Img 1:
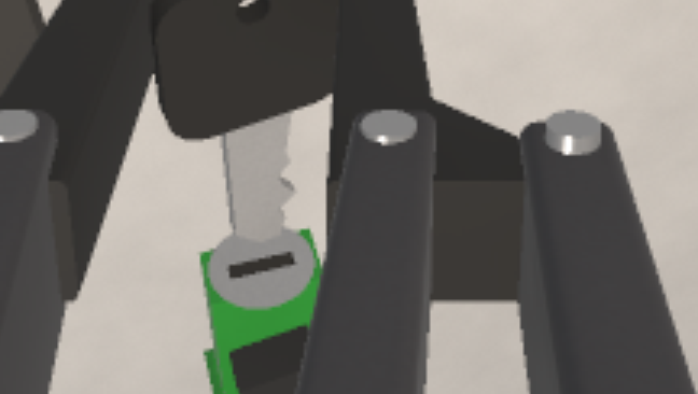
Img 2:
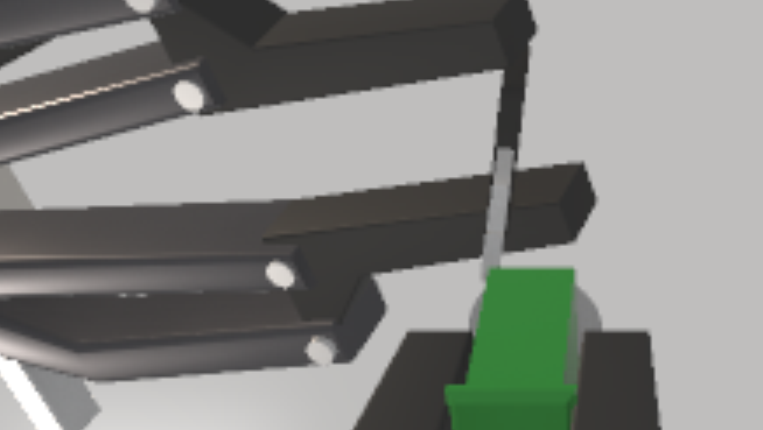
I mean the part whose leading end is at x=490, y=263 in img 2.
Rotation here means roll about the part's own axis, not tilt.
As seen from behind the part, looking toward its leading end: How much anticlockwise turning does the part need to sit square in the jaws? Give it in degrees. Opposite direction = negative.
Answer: -25
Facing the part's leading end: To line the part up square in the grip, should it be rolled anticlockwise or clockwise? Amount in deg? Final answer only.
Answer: 25 degrees anticlockwise
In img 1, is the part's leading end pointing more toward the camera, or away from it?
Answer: away
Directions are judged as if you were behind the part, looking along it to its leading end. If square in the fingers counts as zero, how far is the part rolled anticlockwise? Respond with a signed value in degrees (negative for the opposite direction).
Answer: +25
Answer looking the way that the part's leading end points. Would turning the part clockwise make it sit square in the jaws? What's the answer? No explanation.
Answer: yes
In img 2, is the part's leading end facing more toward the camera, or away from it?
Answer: toward
